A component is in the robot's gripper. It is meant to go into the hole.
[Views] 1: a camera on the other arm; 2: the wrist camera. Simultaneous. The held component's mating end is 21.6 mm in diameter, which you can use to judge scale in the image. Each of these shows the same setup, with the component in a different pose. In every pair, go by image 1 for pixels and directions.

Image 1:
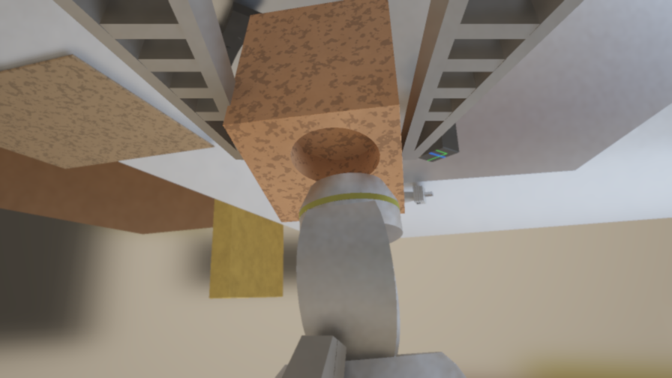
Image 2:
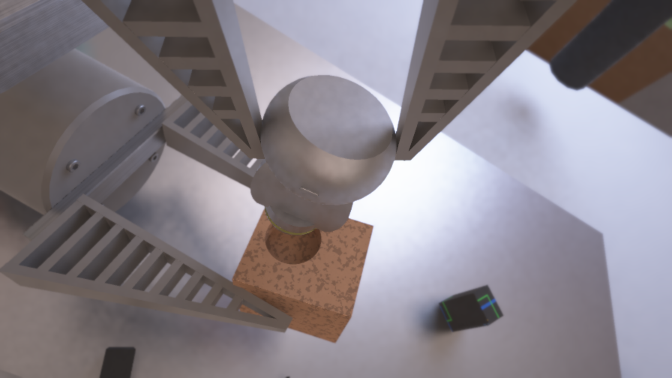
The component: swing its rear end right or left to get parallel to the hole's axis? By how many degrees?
5° left

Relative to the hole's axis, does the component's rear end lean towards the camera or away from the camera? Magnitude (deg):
11° away

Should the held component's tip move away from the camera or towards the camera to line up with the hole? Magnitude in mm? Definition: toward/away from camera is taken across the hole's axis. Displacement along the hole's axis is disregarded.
3.2 mm away

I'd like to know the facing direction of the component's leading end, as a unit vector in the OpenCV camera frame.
[-0.08, -0.91, 0.40]

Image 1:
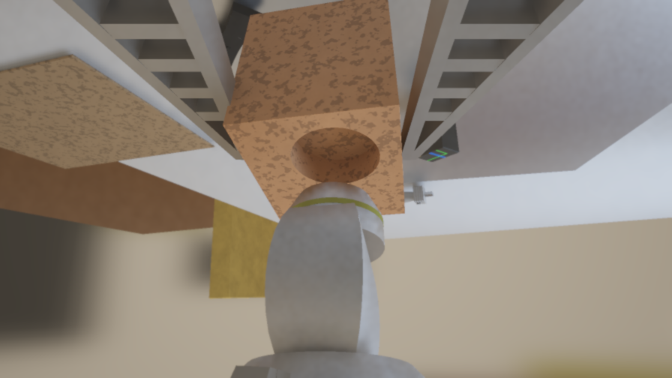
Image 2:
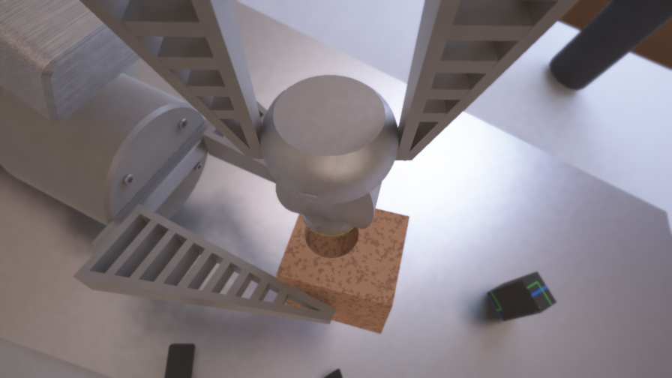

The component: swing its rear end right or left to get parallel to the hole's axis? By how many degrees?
0°

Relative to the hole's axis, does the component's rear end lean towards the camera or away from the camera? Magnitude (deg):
0°

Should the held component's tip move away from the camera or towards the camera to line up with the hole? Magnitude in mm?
0.0 mm

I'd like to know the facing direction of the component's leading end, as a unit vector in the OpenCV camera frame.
[0.02, -0.83, 0.56]

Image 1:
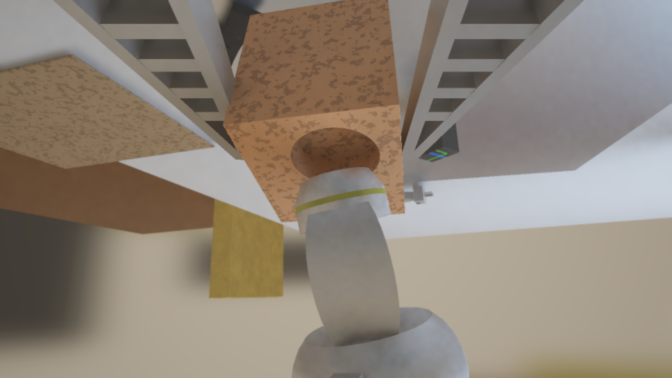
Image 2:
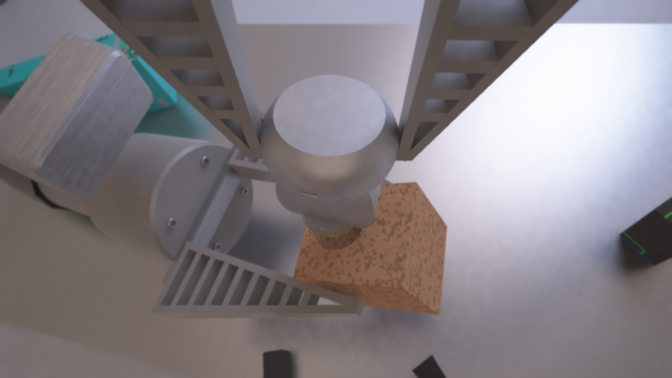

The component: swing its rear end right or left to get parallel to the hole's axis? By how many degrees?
14° left

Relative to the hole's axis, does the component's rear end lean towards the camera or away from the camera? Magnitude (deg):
26° away

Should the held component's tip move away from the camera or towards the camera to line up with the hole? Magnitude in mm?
0.1 mm away

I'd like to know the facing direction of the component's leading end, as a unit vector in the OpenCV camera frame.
[-0.21, -0.97, 0.14]

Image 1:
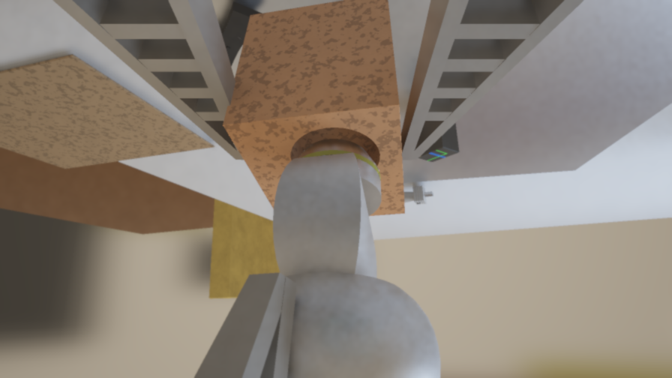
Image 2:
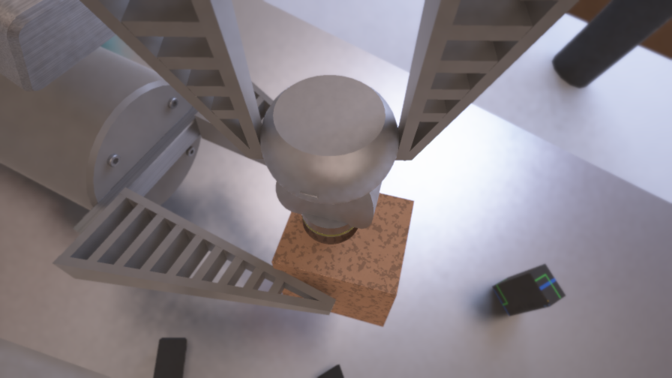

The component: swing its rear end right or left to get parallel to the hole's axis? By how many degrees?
0°

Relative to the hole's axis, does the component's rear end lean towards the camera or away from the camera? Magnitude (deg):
0°

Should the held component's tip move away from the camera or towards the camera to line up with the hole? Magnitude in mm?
0.1 mm towards

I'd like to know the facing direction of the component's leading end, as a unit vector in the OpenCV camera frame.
[0.02, -0.83, 0.56]

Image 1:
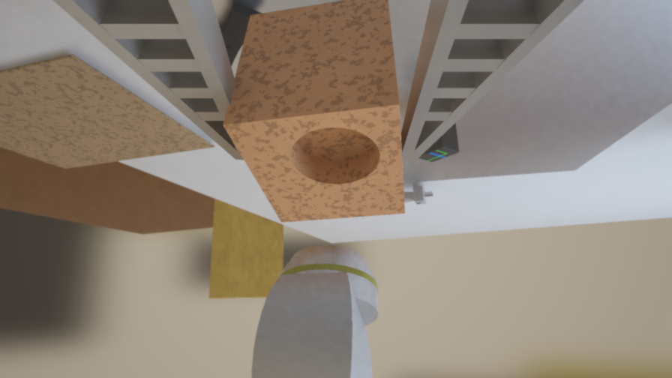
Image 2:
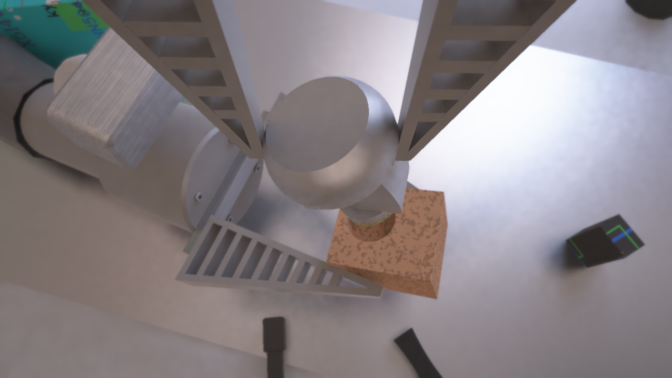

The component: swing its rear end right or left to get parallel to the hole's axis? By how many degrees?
2° right

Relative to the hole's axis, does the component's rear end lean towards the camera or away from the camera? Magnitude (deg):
4° towards

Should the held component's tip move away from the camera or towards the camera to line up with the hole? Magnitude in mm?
7.2 mm towards

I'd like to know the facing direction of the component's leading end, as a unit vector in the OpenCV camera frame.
[0.04, -0.79, 0.61]
